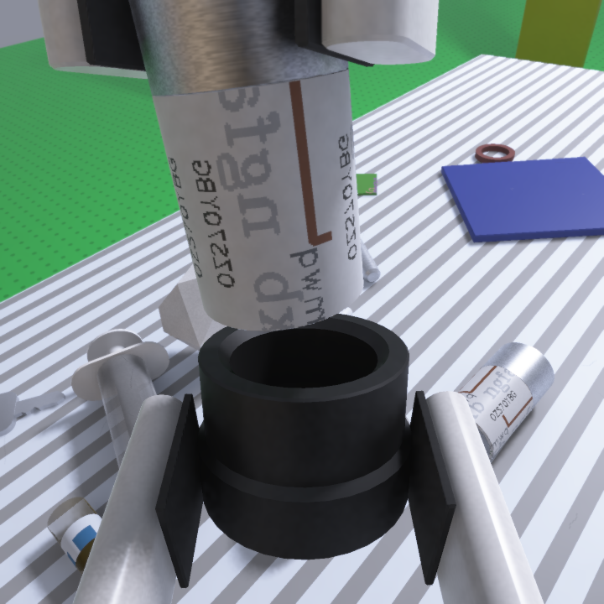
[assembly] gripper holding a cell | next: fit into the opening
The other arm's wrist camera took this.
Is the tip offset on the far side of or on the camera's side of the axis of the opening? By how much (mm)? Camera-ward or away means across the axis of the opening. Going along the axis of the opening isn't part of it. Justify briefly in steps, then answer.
Tip at (283, 290), opening at (303, 346)
Gap along the axis ≈ 13.2 mm
Pushed straight in, it lands at (285, 364)
Its miss has a component of 17.4 px towards the camera
Scale that way ≈ 2.42 px/mm
Offset = 17.4 / 2.42 = 7.2 mm
Final answer: Camera's side, 7.2 mm
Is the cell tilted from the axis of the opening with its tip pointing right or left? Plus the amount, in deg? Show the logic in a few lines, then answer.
Tip at (283, 290)
30 mm back along its center line: (252, 91)
If it were straight, that would be at (277, 89)
The difference has a component of 24.1 px left
At about 7.26 px/mm, that's 24.1 / 7.26 = 3.3 mm
Its rear end leans asin(3.3 / 30) = 6° that way, so its tip points right
Final answer: Right, 6 deg
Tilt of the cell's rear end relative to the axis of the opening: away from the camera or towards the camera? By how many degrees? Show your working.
If it were straight, the cell would be seen about 72° from end-on
It's seen about 64° from end-on
Its rear end leans 72 - 64 = 8° towards the camera, so its tip points away from the camera
Final answer: Towards, 8 deg
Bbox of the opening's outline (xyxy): [228, 319, 378, 381]
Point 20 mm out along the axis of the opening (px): (302, 239)
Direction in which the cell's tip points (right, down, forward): [0.12, 0.88, 0.46]
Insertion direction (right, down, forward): [0.01, 0.94, 0.33]
